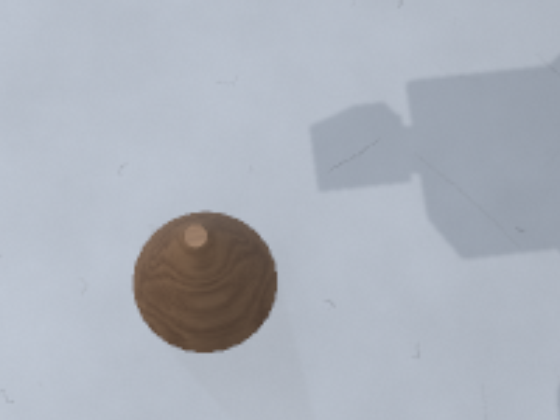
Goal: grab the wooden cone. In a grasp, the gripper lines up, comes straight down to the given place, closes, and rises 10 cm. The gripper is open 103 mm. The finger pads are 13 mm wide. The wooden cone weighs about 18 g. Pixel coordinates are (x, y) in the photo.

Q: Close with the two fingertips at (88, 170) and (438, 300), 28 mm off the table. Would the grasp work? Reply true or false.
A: false
